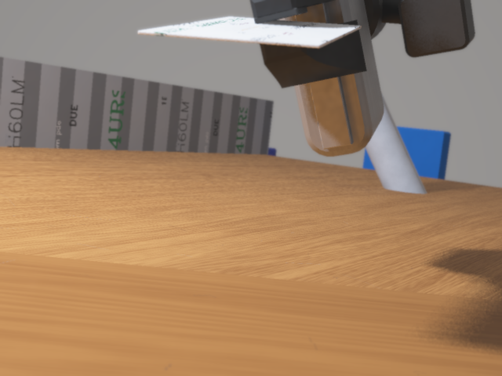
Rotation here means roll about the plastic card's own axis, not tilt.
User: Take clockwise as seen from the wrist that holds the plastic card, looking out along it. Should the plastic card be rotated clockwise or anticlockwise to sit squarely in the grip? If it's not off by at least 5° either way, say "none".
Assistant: clockwise

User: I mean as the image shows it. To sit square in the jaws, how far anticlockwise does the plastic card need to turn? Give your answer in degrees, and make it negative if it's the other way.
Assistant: +16
